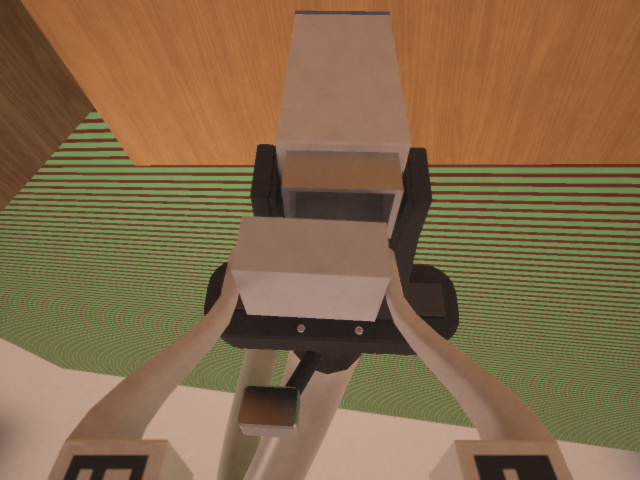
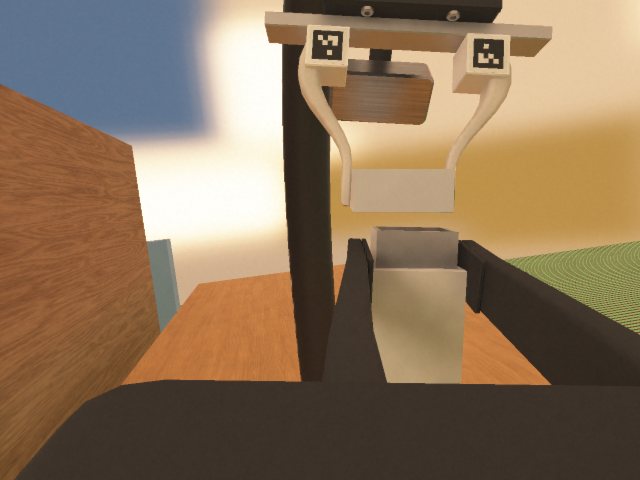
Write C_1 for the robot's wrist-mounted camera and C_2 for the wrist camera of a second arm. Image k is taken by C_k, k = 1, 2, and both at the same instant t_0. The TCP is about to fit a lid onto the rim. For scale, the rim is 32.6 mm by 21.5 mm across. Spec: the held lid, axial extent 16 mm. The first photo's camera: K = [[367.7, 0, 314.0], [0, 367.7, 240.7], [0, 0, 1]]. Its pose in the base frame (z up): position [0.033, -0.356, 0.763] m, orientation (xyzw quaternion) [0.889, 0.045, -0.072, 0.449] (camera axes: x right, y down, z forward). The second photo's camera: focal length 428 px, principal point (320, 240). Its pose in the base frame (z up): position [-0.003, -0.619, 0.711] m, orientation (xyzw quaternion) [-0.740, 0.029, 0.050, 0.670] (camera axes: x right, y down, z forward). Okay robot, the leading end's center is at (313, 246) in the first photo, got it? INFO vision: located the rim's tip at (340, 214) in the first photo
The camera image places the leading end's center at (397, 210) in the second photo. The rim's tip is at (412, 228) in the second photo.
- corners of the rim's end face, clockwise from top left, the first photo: (281, 187), (403, 190), (390, 238), (286, 235)
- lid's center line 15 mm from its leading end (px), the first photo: (310, 293)
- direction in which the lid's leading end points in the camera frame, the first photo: [0.06, -0.83, 0.56]
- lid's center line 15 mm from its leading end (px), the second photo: (398, 173)
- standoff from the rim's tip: 8.0 mm
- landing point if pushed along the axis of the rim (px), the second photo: (396, 229)
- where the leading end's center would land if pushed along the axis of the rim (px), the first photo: (315, 225)

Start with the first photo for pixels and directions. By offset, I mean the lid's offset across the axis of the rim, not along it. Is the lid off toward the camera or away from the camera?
away from the camera

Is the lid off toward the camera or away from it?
away
